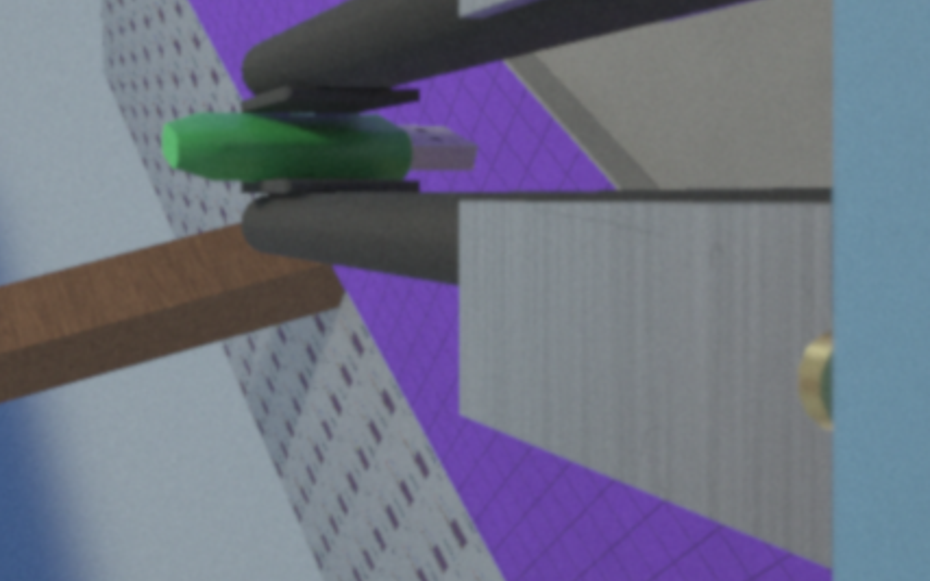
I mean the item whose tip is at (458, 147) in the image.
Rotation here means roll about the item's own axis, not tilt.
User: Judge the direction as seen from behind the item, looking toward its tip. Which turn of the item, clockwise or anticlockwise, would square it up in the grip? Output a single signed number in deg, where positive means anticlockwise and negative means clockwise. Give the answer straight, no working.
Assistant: +19.2
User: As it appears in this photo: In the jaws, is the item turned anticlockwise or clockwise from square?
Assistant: clockwise
